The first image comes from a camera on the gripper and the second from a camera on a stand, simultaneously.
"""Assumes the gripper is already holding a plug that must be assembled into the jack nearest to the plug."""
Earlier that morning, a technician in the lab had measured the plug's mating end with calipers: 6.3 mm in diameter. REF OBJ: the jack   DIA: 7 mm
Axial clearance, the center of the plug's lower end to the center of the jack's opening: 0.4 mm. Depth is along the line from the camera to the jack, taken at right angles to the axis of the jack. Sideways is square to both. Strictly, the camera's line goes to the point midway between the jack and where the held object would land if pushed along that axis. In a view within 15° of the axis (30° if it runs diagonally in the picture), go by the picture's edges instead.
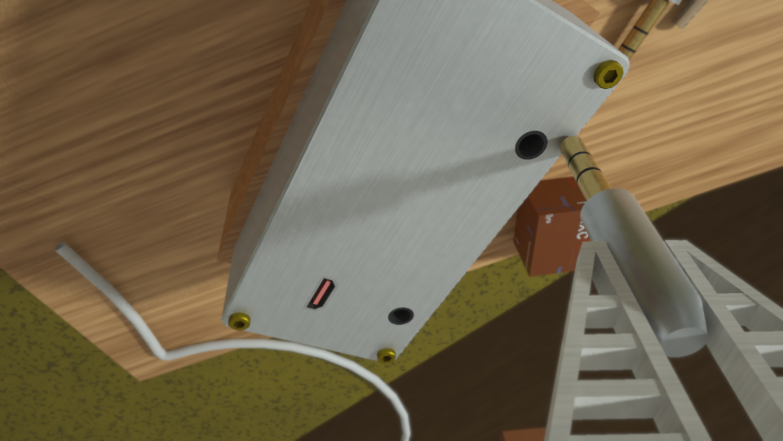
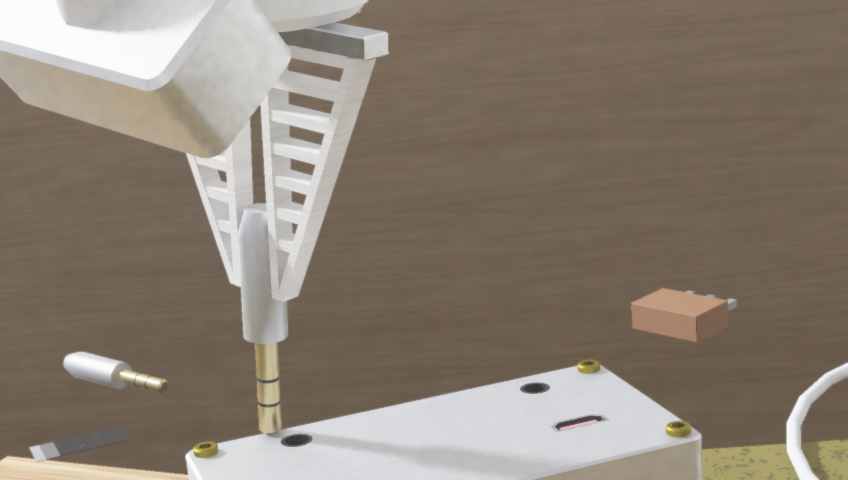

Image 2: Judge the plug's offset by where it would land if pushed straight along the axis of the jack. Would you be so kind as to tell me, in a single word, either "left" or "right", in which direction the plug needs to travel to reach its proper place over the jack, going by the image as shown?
right
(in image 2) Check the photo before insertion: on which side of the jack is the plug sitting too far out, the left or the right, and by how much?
The left, 7.0 mm
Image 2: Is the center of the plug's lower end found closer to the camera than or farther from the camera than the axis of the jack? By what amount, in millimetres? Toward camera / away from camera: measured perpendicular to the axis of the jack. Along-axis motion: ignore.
farther, 8.5 mm
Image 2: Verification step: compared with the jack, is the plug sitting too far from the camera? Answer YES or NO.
YES
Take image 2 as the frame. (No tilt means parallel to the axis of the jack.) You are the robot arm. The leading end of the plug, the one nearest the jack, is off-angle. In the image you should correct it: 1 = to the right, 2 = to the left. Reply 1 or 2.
1
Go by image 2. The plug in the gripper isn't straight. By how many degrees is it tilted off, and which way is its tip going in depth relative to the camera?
4.6°, tip away from the camera
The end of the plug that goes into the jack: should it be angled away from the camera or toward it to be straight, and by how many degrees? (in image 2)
Toward the camera, 4.6°
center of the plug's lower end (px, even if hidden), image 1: (570, 144)
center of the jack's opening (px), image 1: (531, 145)
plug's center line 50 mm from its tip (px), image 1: (642, 271)
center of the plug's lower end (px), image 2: (270, 430)
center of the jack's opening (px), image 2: (296, 440)
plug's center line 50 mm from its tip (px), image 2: (262, 268)
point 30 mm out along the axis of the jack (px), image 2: (285, 340)
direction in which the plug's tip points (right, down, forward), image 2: [0.01, 0.94, 0.34]
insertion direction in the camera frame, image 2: [0.08, 0.96, 0.28]
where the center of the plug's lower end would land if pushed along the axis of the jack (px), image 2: (270, 432)
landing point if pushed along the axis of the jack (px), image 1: (569, 143)
